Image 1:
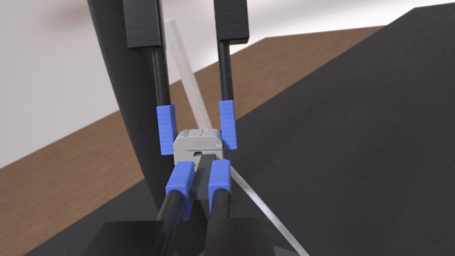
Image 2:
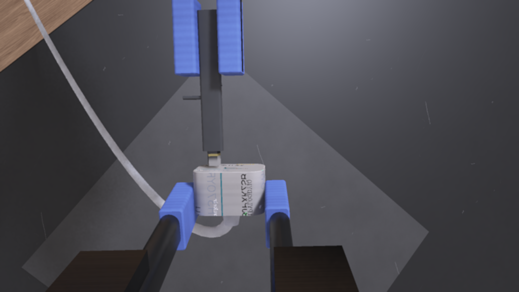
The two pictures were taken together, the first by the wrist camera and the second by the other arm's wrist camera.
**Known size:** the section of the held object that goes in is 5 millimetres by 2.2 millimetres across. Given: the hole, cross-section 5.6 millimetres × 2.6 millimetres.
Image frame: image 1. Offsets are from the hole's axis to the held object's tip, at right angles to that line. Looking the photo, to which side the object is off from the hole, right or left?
Right
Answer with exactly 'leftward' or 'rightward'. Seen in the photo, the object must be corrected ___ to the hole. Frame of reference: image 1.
leftward
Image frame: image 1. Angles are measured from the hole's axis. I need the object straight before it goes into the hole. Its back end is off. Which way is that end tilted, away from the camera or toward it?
Toward the camera.
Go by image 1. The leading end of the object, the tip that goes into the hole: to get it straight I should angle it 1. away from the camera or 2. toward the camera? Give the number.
2
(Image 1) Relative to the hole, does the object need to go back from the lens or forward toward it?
Back from the lens, 1.6 mm.
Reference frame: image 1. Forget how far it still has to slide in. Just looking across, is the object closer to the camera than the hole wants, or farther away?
closer
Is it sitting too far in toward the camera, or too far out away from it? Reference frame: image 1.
Too far in toward the camera
